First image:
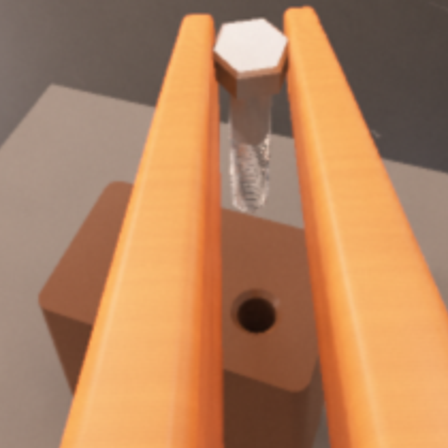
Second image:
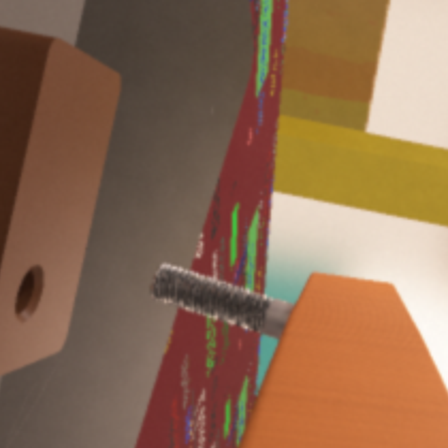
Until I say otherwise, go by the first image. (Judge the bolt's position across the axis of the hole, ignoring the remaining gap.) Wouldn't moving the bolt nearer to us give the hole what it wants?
Yes
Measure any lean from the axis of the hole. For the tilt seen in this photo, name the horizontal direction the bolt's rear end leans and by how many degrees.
Right, 2°
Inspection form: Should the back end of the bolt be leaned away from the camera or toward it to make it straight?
The back end should be leaned 9° away from the camera.
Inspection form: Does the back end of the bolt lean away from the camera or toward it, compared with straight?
The back end leans 9° toward the camera.
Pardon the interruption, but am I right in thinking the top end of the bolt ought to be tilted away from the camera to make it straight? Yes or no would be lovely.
Yes
